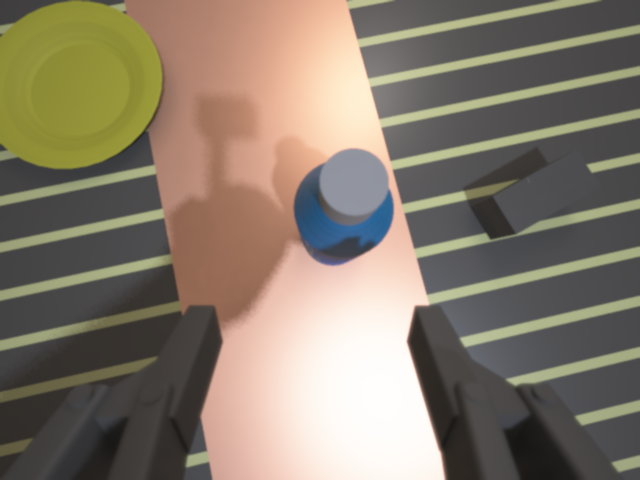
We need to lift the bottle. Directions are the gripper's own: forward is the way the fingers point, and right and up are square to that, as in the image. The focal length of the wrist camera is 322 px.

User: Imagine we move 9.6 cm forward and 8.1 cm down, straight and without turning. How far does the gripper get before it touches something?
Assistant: All the way

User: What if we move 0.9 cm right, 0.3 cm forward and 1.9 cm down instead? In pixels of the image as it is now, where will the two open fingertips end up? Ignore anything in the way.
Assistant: [255, 356] and [424, 355]

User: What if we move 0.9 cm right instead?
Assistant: [249, 324] and [439, 324]

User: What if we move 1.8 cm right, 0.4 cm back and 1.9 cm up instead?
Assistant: [270, 287] and [491, 287]
